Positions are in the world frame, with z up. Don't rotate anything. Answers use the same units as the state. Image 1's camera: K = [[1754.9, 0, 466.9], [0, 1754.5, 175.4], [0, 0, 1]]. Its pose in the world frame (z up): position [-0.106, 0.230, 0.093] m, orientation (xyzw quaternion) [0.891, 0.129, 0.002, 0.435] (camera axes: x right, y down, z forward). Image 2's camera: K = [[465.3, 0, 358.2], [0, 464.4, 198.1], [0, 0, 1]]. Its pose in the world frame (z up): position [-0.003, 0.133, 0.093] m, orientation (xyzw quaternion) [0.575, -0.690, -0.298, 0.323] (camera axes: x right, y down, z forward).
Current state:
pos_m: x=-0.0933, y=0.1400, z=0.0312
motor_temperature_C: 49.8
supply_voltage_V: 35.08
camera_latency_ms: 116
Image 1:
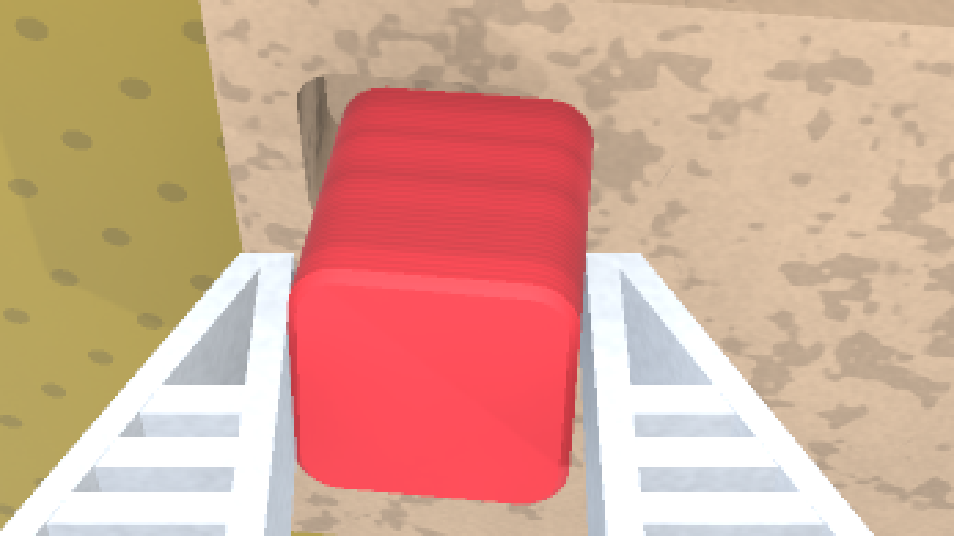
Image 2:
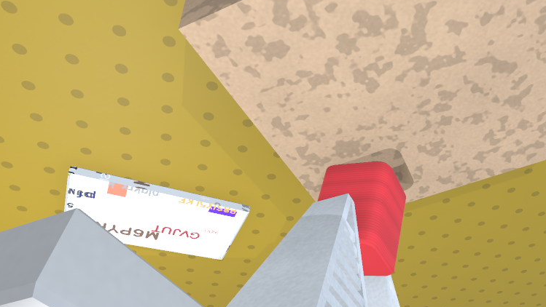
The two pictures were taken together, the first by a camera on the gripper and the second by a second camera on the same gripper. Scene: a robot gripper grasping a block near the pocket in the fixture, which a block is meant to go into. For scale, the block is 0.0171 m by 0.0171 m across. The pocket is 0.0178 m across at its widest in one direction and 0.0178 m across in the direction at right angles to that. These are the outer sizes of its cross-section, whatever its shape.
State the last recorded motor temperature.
49.8 C
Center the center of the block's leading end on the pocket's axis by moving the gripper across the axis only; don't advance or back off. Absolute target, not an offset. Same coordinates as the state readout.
x=-0.0961, y=0.1379, z=0.0312
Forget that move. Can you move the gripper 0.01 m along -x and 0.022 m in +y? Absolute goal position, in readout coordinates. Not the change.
x=-0.1033, y=0.1620, z=0.0312
